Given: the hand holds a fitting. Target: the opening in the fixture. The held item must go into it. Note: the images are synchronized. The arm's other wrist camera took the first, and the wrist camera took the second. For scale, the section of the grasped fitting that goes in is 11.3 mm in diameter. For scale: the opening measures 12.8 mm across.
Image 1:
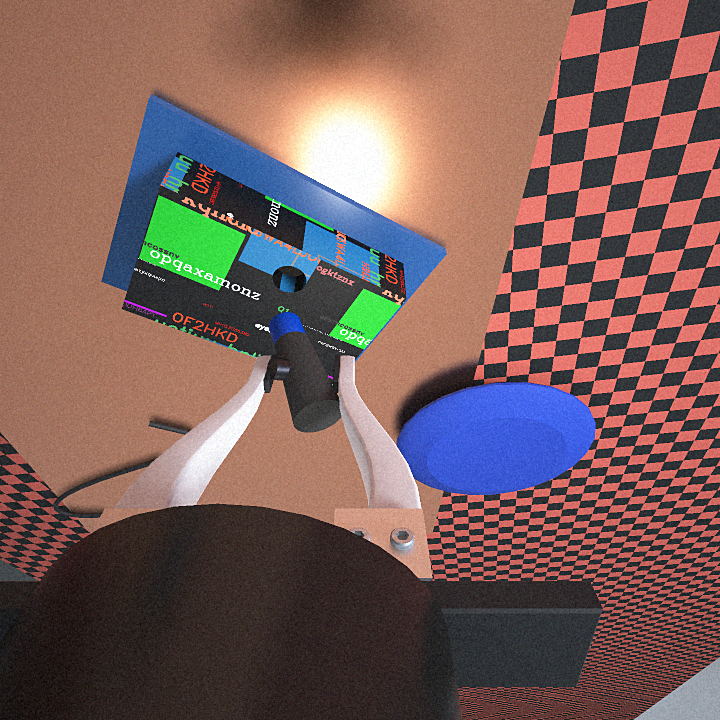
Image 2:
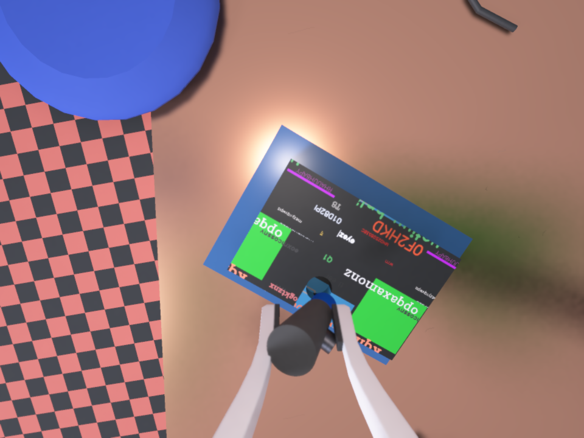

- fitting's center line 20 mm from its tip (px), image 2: (310, 323)
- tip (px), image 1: (284, 323)

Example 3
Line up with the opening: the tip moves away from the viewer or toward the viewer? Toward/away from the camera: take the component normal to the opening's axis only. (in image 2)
away

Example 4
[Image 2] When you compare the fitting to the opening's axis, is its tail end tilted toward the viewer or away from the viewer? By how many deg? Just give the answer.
toward, 9°

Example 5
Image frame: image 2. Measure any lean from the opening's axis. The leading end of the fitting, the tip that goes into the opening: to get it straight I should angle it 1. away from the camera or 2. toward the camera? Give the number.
2
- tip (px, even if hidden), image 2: (323, 305)
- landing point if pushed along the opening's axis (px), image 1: (290, 282)
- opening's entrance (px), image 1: (289, 279)
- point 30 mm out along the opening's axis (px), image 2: (326, 316)
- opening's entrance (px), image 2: (319, 288)
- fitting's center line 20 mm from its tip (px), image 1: (299, 365)
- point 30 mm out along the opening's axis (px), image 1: (281, 335)
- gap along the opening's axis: 22.5 mm
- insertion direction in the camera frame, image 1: [0.00, -0.74, 0.67]
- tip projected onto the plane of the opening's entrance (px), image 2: (318, 285)
